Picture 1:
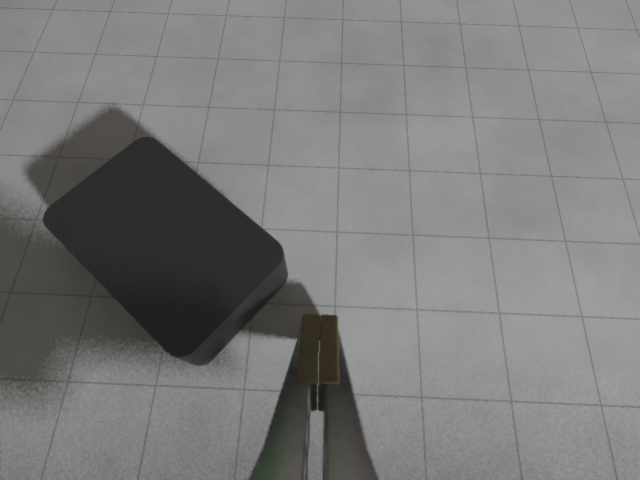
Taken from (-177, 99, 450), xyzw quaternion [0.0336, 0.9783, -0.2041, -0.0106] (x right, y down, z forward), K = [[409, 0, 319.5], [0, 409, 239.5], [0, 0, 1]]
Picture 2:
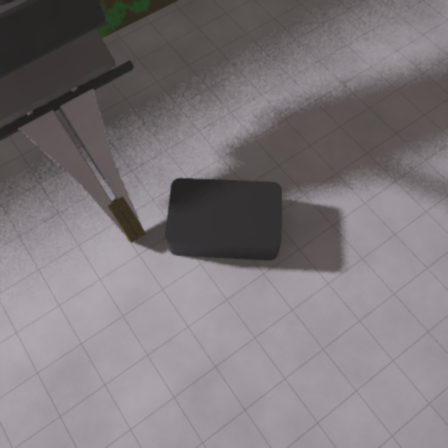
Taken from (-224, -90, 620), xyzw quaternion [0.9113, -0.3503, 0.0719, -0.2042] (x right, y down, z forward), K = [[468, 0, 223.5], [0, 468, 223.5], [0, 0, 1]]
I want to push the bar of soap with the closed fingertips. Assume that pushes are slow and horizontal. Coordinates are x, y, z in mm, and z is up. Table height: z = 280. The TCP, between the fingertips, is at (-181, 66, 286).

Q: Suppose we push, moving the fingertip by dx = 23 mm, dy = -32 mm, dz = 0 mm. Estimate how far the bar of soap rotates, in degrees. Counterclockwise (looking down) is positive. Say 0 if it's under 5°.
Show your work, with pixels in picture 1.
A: The push goes from (319, 327) to (260, 255).
In picture 1, it goes mostly up.
The center of mass is at (171, 246). Projected to the push's height, it's at (177, 252).
The push's line passes right of the center of mass.
Pushing up, right of the center of mass, turns it counterclockwise.
Answer: 13
